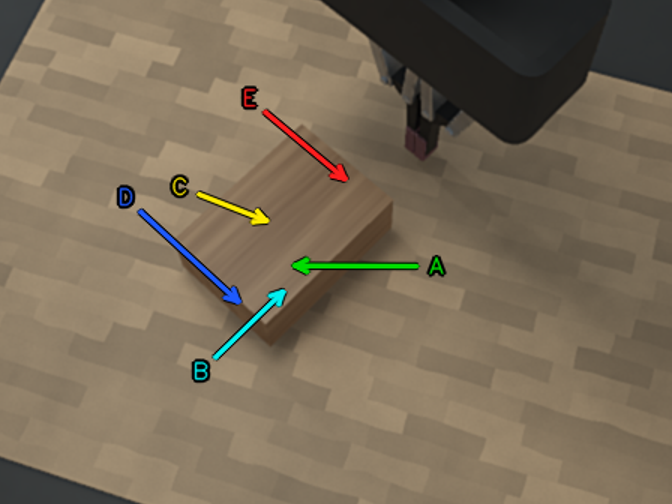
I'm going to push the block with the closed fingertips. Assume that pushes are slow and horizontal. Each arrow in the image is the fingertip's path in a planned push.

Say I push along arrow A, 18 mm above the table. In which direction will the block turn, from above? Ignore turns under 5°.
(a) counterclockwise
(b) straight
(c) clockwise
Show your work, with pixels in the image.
The push goes from (416, 266) to (295, 265).
In the image, it goes mostly left.
The center of mass is at (286, 233).
The push's line passes below the center of mass.
Pushing left, below the center of mass, turns it clockwise.
Answer: c
